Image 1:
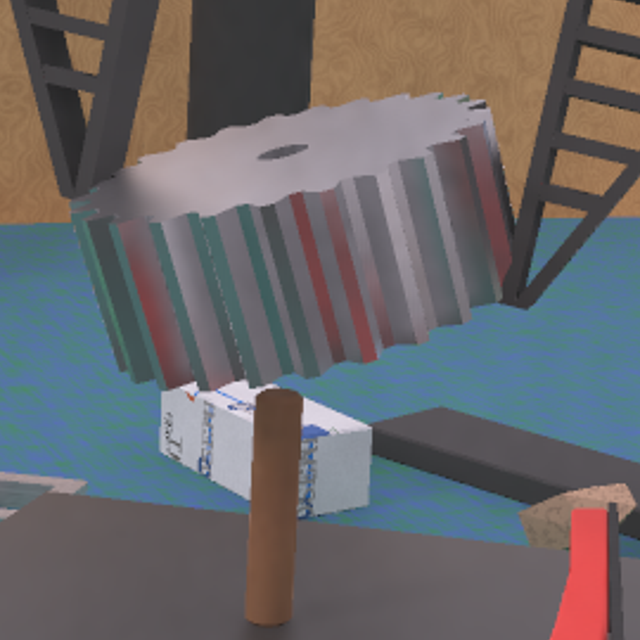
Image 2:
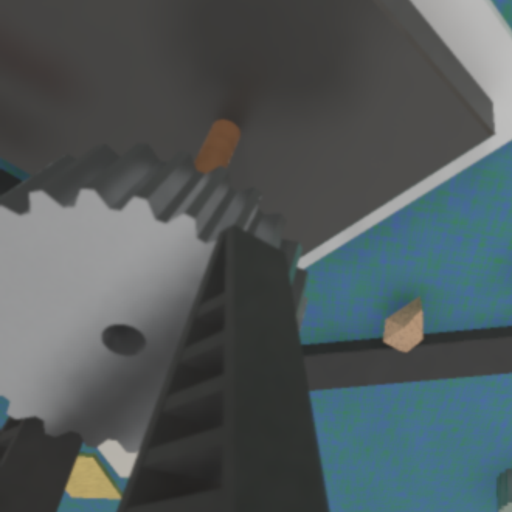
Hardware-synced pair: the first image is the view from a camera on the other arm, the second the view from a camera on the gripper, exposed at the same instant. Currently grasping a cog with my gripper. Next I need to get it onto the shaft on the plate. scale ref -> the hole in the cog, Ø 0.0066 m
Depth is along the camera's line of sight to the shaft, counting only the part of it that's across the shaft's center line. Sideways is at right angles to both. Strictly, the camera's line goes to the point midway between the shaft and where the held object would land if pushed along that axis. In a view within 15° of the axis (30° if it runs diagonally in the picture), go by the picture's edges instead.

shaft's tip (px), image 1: (279, 392)
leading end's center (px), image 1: (323, 304)
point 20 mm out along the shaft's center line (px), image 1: (286, 240)
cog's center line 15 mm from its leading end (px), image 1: (294, 195)
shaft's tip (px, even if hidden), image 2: (186, 217)
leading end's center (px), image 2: (166, 275)
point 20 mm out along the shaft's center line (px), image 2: (151, 292)
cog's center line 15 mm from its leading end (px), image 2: (137, 320)
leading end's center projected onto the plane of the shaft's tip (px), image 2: (185, 234)
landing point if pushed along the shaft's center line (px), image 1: (318, 391)
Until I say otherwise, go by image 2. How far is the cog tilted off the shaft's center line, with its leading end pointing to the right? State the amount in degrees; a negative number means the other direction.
5
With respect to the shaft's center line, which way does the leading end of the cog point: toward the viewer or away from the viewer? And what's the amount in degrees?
17 degrees away
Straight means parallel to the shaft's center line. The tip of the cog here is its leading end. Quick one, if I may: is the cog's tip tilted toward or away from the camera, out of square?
Away
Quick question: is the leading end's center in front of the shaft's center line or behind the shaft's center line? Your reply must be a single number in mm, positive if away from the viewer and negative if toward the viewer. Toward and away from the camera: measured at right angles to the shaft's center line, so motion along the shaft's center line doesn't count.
5
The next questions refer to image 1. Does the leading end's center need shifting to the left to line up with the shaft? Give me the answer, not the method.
yes
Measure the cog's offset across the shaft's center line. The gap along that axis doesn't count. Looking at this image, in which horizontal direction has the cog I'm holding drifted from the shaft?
To the right.
